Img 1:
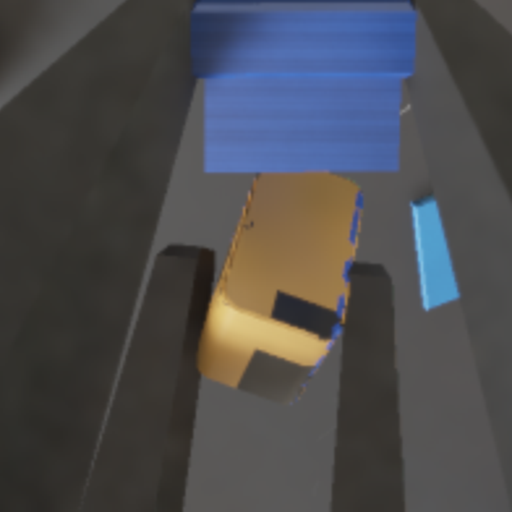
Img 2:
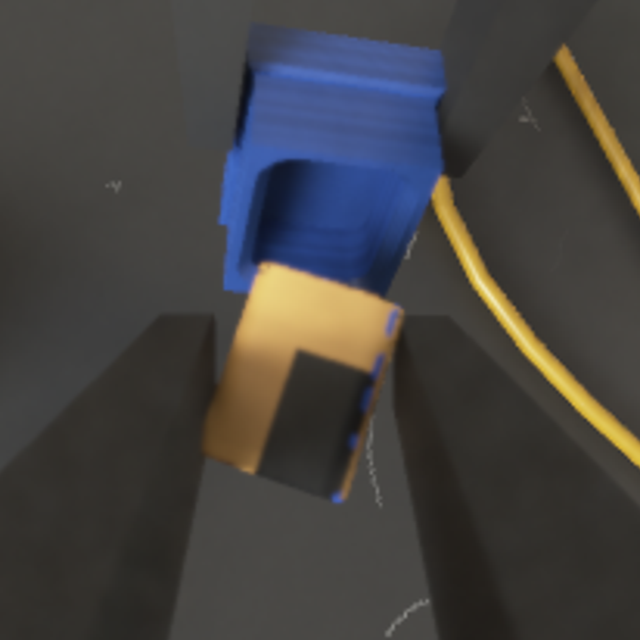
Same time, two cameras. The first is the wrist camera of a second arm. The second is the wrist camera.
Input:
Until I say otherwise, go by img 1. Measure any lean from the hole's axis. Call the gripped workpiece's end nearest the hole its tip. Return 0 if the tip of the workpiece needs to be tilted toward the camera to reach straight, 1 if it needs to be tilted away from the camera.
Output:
1
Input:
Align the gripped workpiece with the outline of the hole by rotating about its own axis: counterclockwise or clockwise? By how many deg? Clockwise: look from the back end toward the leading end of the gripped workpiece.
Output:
10.2° clockwise
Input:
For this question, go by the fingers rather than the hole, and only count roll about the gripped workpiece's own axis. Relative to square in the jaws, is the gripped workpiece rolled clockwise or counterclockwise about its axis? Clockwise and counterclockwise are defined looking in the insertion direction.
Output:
counterclockwise
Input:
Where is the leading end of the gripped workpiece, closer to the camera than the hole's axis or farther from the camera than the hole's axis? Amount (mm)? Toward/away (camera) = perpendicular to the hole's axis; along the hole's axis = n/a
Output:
7.3 mm closer
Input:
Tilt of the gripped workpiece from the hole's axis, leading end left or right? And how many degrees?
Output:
14.3° right
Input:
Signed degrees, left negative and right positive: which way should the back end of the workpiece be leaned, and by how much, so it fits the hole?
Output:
+14.3°
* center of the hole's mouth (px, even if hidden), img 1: (300, 114)
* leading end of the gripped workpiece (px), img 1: (299, 237)
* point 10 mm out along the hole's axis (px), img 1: (299, 173)
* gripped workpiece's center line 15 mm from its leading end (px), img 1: (276, 284)
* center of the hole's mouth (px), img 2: (323, 235)
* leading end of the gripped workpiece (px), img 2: (334, 300)
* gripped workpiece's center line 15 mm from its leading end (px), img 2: (298, 411)
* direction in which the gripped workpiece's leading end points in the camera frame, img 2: [0.32, -0.92, 0.22]
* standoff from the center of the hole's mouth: 16.4 mm
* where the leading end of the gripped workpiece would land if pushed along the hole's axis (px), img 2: (332, 203)
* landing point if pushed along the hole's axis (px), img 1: (300, 136)
